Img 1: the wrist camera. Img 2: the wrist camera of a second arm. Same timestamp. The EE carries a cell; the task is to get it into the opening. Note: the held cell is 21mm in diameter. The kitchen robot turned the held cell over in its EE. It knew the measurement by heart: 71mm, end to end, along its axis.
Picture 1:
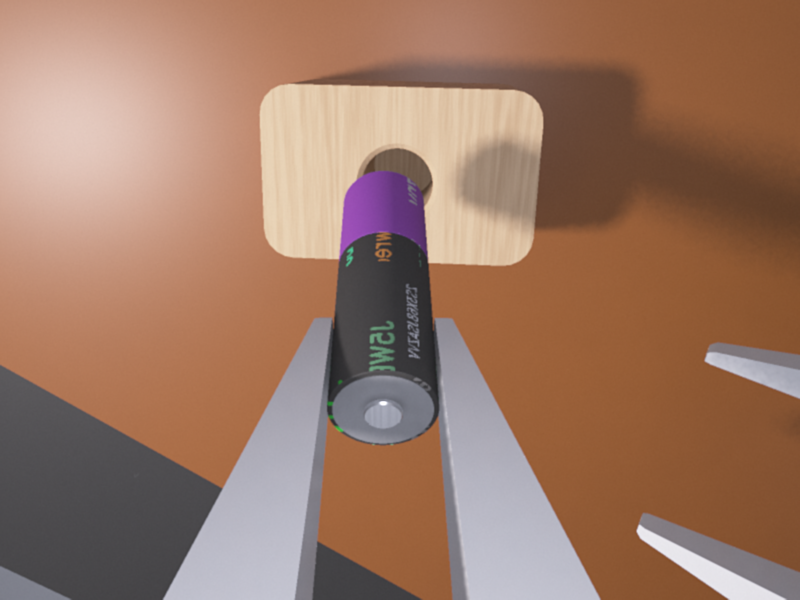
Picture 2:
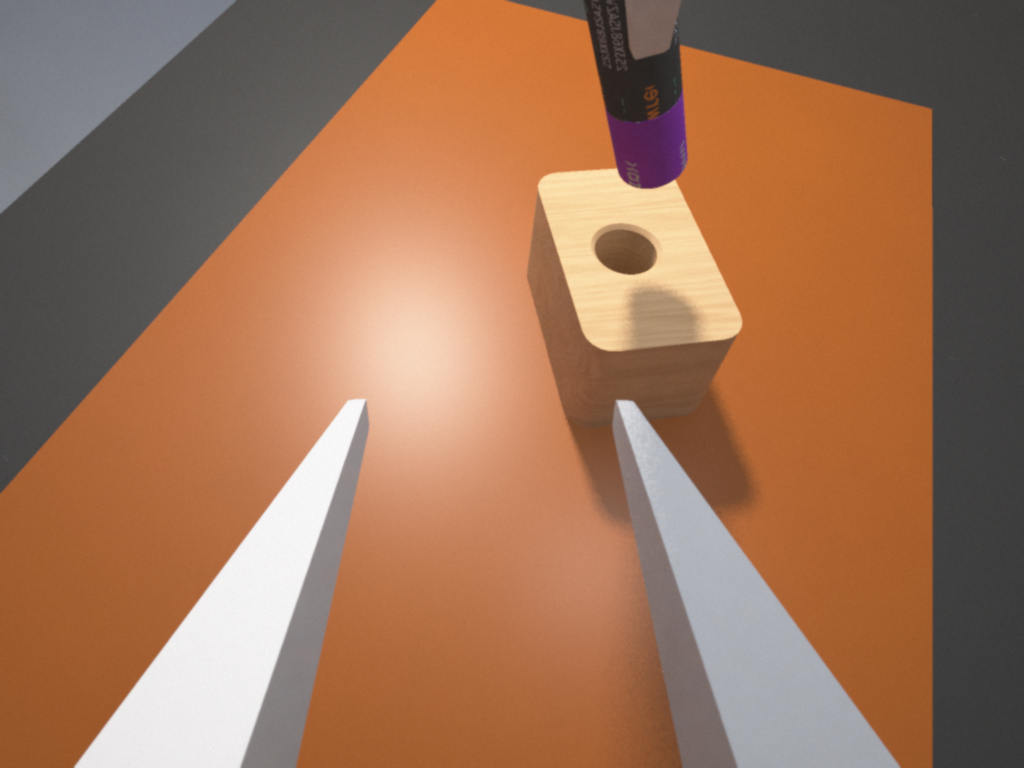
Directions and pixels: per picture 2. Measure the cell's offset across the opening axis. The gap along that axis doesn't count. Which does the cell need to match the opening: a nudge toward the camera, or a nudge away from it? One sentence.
It needs a nudge toward the camera.
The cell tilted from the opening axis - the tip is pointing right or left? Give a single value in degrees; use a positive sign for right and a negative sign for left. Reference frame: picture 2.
16
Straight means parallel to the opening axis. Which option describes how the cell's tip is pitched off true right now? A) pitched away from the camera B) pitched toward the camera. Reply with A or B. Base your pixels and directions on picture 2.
A
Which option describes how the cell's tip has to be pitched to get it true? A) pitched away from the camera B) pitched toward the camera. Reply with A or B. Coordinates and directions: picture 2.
B
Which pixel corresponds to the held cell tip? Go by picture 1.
(383, 205)
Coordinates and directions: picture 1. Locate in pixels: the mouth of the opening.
(396, 185)
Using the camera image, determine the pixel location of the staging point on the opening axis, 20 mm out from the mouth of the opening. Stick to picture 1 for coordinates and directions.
(392, 197)
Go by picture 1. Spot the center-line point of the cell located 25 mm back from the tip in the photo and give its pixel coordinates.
(383, 264)
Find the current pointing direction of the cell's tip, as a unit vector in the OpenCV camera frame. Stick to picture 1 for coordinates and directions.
[-0.02, -0.65, 0.76]
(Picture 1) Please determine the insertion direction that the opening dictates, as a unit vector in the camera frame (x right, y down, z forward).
[0.06, -0.32, 0.94]
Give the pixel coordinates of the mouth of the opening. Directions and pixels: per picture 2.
(626, 248)
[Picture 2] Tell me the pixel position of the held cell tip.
(651, 162)
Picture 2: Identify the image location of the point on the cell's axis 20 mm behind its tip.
(645, 112)
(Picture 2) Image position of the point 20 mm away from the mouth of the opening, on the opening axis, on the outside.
(640, 202)
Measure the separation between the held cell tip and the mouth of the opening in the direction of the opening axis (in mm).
34.7
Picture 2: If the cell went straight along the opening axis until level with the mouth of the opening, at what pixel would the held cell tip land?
(627, 246)
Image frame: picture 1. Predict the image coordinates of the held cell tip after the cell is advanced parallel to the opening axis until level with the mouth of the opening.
(393, 182)
